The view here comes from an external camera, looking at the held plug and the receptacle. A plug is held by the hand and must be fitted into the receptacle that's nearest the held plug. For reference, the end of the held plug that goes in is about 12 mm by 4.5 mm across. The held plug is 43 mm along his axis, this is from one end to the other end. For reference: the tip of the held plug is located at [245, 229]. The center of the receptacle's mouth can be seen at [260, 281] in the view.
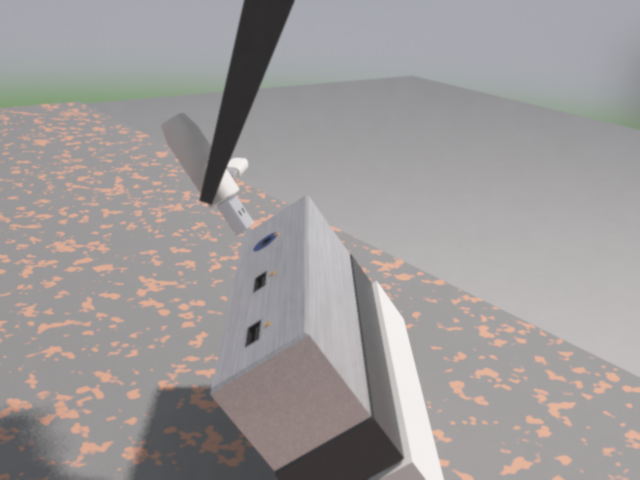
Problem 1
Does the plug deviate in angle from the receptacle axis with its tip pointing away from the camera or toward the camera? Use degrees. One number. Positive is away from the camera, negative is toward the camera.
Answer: -10
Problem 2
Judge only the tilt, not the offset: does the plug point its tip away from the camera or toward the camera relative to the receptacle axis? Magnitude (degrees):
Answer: 10 degrees toward
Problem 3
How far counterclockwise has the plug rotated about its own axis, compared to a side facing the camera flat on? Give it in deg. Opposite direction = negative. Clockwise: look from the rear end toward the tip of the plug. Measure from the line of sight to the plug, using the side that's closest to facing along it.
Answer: -16
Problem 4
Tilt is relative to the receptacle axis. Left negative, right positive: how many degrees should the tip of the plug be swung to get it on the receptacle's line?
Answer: 3°
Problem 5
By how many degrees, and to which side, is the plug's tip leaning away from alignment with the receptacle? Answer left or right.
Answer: 3 degrees, left
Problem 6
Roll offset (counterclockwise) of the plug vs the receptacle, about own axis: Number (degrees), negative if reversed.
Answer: -1
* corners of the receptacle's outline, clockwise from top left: [255, 278], [267, 270], [265, 285], [252, 293]
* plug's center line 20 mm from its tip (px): [211, 178]
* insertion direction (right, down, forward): [0.55, 0.77, 0.31]
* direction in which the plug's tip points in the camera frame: [0.54, 0.83, 0.13]
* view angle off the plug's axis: 86 degrees
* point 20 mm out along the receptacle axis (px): [225, 236]
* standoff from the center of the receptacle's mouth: 18.0 mm
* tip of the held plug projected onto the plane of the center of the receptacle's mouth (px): [276, 270]
